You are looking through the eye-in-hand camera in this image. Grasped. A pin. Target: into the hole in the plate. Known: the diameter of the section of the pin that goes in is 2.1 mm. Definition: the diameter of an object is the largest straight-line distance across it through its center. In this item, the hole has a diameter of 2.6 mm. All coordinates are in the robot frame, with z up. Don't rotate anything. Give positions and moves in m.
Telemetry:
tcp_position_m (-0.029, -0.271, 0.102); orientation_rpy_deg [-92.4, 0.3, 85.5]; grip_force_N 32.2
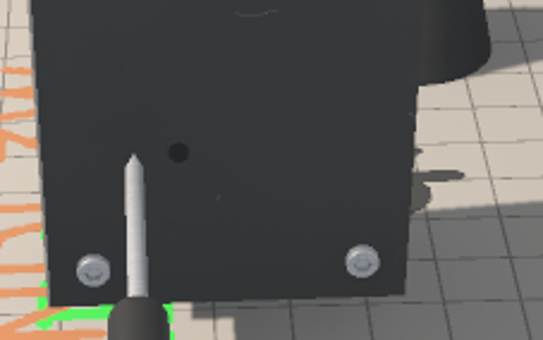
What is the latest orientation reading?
[-92.4, 0.3, 85.5]
